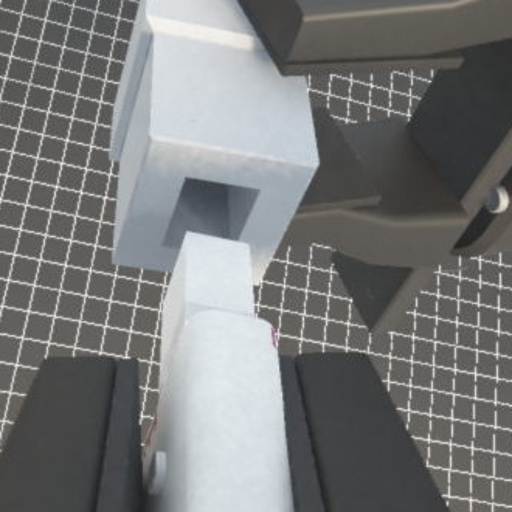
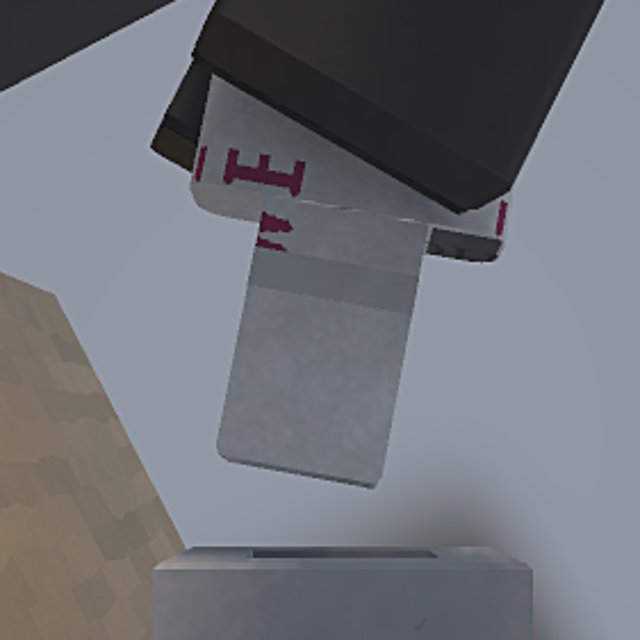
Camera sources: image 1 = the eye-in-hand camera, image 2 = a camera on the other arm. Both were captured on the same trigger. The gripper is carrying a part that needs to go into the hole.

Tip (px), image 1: [204, 271]
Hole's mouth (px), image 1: [209, 219]
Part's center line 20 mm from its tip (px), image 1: [206, 404]
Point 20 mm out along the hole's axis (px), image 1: [212, 361]
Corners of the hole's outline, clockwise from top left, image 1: [185, 176], [260, 189], [230, 257], [161, 246]
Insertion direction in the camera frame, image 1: [-0.01, -0.69, 0.72]
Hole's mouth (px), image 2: [341, 553]
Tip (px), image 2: [299, 472]
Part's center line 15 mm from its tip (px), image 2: [337, 271]
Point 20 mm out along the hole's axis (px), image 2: [341, 277]
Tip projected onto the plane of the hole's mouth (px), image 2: [299, 554]
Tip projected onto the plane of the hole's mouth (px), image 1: [204, 234]
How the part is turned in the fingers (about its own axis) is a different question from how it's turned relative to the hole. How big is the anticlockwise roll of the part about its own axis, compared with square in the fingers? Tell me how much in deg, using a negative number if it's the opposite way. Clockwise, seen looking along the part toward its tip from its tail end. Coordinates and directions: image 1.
-16
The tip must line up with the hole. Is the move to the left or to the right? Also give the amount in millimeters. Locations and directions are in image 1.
1 mm right
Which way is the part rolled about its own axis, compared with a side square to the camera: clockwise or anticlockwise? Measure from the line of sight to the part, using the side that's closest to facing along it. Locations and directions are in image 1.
Clockwise
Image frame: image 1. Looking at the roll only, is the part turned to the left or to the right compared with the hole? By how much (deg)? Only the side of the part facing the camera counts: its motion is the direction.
1° right
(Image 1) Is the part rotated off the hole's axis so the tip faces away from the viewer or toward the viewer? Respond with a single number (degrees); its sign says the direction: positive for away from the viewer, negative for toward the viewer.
11
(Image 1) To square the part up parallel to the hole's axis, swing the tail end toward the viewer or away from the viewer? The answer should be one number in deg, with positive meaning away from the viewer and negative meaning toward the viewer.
11
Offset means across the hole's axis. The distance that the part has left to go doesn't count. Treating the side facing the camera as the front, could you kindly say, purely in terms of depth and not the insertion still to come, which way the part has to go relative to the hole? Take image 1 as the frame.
Toward the front
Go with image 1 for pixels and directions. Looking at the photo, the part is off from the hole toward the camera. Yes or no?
No
